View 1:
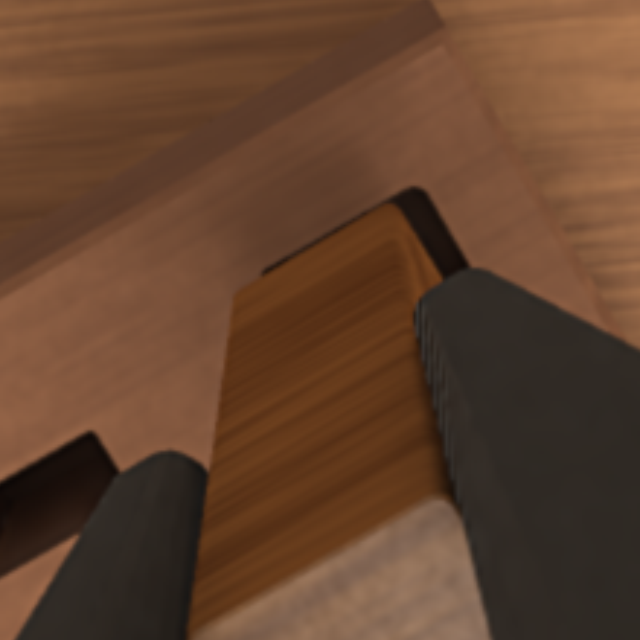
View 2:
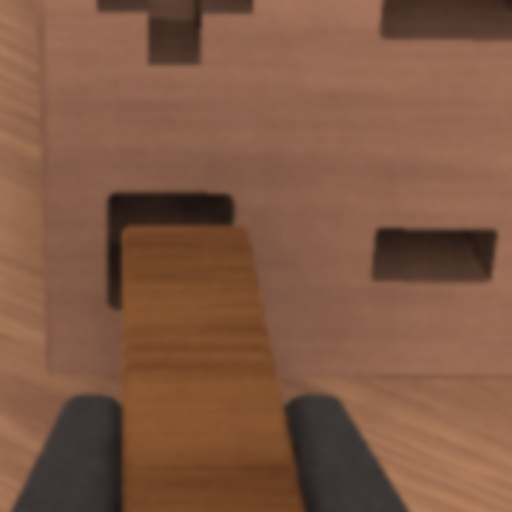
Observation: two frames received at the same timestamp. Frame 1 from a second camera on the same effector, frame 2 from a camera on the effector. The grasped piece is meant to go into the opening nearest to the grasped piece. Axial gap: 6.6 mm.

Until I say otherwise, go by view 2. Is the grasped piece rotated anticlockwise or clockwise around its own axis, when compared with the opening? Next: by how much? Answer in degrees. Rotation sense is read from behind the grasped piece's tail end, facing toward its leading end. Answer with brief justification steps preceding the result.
Across its leading end, its midline runs from (123, 284) to (246, 283)
Matched to the opening, that would run from (123, 283) to (246, 284)
So it's rolled about 1° anticlockwise
Answer: anticlockwise, 1°
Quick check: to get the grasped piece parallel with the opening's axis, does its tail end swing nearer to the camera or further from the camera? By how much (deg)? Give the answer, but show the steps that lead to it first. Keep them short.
If it were straight, the grasped piece would be seen about 23° from end-on
It's seen about 23° from end-on
Its tail end leans 23 - 23 = 0°
Answer: 0°
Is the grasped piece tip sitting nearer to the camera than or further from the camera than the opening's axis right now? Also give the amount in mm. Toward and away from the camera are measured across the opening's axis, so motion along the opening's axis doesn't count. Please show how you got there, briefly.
View 2: leading end at (184, 284), opening at (169, 252)
View 1: leading end at (359, 327), opening at (384, 309)
Let g be the gap along the axis, d the offset away from view 2's camera, and s the offset to the right in view 2
s ≈ 1.7 mm
In view 2 it looks 3.8 mm out along the axis: 0.37 g + 0.93 d - 0.01 s = 3.8
In view 1 it looks 1.0 mm out along the axis: 0.24 g - 0.88 d + 0.4 s = 1.0
Solving: g = 6.7 mm, d = 1.5 mm
Answer: further, 1.5 mm
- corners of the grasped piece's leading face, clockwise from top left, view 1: (227, 295), (393, 198), (490, 358), (327, 453)
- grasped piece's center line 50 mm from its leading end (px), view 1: (379, 556)
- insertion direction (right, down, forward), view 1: [-0.04, -0.17, 0.98]
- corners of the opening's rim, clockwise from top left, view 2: (106, 191), (235, 193), (229, 311), (106, 310)
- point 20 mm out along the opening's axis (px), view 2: (172, 319)
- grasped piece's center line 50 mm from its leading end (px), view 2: (204, 497)
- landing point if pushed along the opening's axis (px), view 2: (183, 263)
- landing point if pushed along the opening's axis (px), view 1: (357, 306)
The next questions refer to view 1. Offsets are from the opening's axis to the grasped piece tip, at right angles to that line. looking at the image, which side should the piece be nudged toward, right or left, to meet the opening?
right
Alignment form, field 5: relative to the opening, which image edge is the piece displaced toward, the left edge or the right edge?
Left edge
